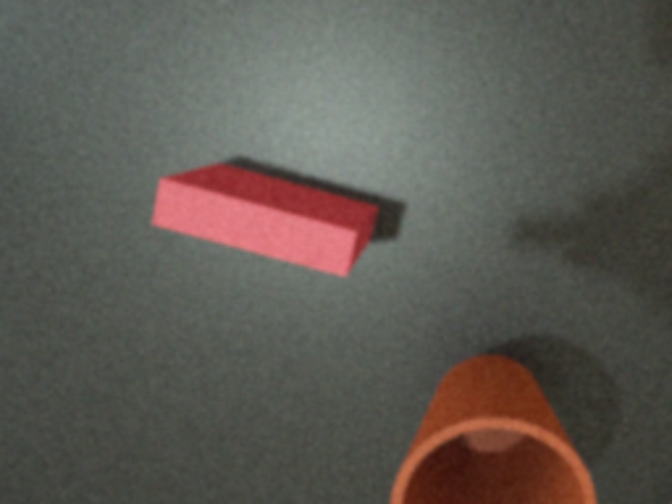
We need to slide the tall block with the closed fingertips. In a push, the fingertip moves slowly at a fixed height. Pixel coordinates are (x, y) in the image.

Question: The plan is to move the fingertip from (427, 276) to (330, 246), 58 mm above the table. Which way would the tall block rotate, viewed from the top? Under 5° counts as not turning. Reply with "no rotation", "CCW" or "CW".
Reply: no rotation
